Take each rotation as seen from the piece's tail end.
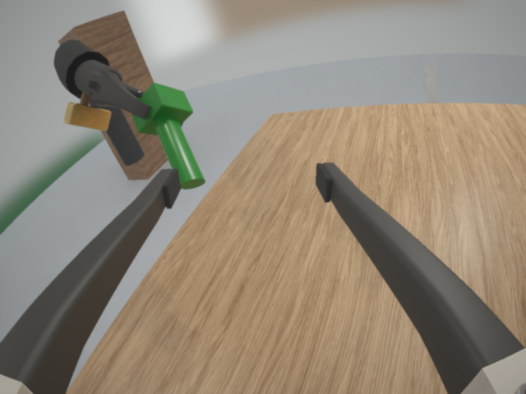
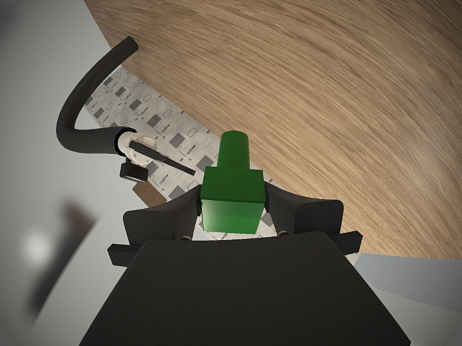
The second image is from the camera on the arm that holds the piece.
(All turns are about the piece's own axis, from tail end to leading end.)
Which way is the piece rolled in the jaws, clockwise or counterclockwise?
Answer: clockwise
